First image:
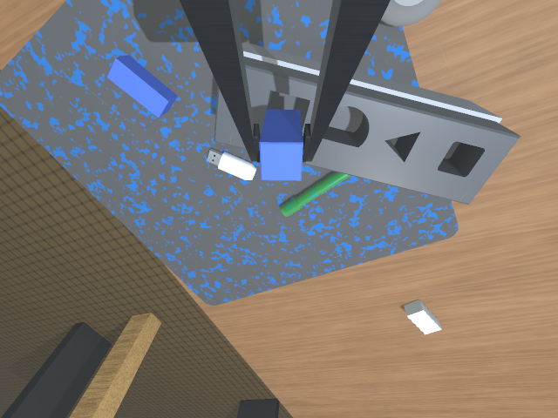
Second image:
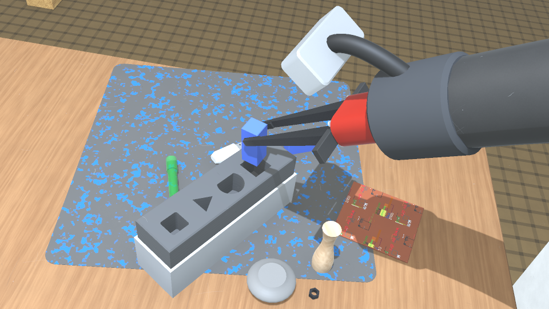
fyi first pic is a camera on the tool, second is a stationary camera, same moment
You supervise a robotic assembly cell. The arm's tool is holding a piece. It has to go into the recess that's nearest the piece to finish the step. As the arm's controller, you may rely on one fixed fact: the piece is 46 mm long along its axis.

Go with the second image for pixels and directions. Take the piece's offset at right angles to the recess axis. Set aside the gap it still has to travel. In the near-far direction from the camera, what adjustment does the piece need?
Move it nearer the camera.

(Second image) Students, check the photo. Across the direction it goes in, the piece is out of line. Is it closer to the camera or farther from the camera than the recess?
Farther

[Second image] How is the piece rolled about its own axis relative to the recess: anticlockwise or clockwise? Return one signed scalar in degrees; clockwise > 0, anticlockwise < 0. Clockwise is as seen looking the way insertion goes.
-12

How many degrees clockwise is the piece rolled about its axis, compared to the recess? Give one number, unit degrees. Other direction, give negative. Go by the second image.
-12

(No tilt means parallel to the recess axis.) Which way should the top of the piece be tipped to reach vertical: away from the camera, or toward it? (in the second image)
away

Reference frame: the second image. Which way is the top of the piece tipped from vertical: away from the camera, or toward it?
toward

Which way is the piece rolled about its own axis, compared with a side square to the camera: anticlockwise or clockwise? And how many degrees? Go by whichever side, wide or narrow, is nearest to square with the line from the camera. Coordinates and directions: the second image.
32 degrees clockwise
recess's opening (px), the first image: [285, 115]
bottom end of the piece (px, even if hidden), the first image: [283, 125]
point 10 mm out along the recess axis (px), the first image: [284, 120]
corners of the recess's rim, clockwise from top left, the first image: [270, 90], [310, 100], [299, 139], [262, 129]
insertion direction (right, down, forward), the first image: [0.11, -0.57, 0.82]
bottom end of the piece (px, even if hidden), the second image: [254, 157]
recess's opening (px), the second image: [255, 165]
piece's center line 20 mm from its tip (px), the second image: [254, 144]
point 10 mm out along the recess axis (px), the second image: [256, 158]
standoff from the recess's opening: 9.3 mm
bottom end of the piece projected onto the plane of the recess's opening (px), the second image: [253, 163]
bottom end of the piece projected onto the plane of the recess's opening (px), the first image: [284, 120]
